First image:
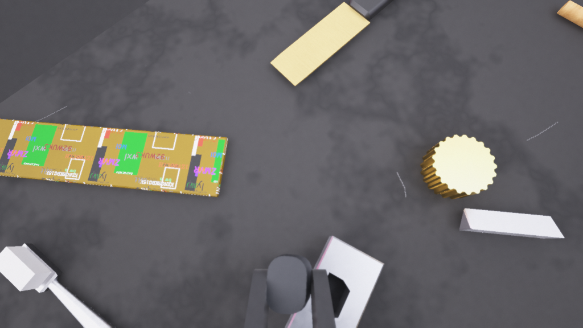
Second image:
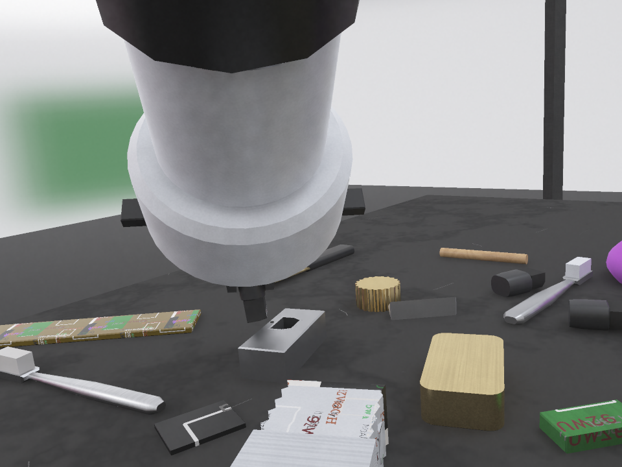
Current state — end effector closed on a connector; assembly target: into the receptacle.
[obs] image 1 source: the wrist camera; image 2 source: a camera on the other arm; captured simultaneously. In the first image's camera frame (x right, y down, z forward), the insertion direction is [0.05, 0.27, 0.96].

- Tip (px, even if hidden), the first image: (297, 277)
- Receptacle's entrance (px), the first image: (332, 297)
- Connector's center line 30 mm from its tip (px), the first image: (286, 283)
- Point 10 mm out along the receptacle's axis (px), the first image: (334, 302)
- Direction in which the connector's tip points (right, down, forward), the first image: [0.13, 0.32, 0.94]
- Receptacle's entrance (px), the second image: (286, 323)
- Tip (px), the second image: (257, 316)
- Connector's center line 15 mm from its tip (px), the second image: (252, 290)
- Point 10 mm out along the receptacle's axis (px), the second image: (284, 305)
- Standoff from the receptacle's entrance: 2.7 mm
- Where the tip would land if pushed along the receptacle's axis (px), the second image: (258, 321)
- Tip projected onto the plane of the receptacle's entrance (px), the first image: (297, 277)
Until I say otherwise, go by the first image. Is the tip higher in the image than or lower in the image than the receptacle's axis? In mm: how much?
Higher, 7.8 mm
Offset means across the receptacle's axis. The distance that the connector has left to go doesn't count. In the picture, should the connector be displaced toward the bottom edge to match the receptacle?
Yes
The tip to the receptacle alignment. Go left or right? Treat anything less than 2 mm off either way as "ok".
Right
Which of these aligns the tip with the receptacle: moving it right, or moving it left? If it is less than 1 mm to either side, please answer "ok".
Right
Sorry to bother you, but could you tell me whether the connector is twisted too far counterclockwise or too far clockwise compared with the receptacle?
Counterclockwise
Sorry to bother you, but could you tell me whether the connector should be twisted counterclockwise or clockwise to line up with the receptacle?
Clockwise
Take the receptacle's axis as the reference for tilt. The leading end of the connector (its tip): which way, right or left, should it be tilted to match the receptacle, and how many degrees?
Left, 5°
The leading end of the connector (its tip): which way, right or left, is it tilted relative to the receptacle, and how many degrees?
Right, 5°
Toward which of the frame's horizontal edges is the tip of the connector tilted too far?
Toward the bottom edge
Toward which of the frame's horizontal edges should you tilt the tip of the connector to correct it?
Toward the top edge
